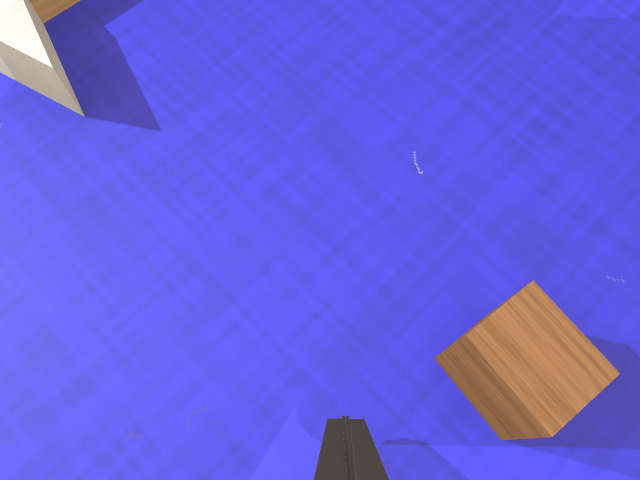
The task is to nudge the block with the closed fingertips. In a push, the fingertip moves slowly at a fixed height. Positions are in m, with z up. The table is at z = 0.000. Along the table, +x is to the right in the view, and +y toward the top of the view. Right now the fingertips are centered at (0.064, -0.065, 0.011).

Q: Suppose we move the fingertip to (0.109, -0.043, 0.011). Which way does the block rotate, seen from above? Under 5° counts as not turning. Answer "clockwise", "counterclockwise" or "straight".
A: clockwise
